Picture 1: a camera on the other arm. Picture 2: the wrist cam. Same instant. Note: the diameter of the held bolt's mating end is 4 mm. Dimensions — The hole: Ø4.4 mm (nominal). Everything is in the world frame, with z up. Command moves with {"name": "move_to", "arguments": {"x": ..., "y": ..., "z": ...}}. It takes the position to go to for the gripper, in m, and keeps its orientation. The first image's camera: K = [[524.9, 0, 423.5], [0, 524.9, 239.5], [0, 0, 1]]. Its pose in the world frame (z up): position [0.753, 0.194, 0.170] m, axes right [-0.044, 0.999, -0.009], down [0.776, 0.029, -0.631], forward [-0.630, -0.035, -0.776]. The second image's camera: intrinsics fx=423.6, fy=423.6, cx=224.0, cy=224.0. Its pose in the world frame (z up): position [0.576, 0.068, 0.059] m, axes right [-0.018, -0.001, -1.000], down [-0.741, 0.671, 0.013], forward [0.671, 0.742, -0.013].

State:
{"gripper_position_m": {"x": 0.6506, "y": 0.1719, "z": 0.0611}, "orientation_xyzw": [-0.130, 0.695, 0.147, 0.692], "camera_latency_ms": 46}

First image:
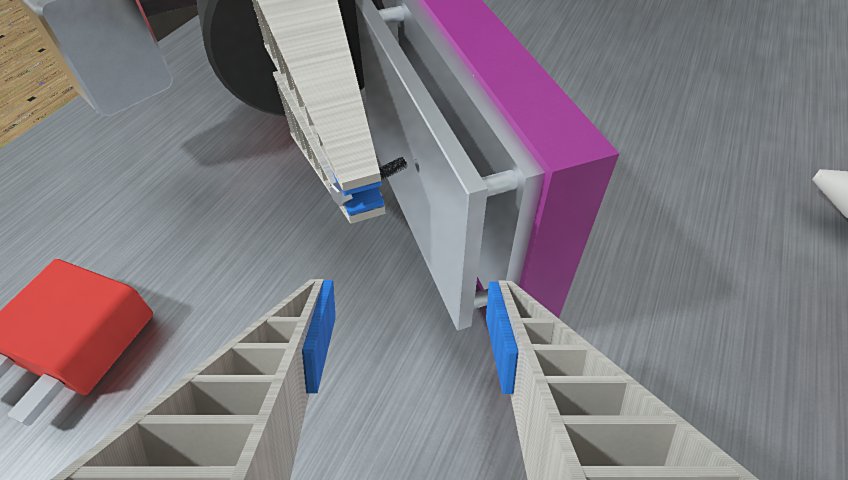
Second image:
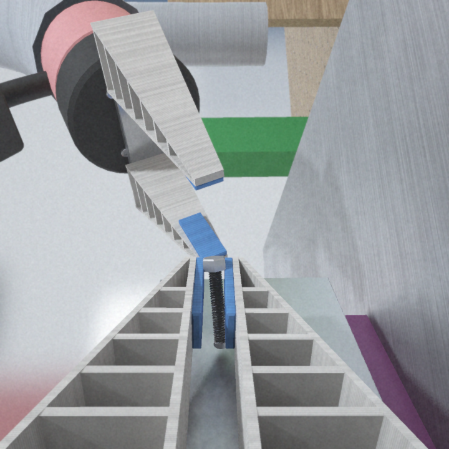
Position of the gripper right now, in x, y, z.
{"x": 0.6506, "y": 0.1719, "z": 0.0611}
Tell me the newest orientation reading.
[-0.130, 0.695, 0.147, 0.692]
